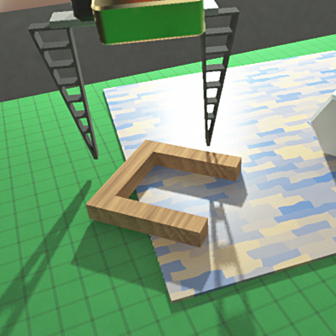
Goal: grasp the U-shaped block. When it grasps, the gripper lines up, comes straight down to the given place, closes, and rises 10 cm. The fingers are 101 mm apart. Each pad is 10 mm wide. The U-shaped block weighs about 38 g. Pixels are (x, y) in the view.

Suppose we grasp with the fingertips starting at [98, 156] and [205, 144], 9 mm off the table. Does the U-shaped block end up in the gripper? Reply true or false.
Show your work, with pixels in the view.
Way in: clear.
The fingers overlap it by 6 mm from their tips.
They meet a corner or a slope.
That's too steep for friction to hold.
Answer: false
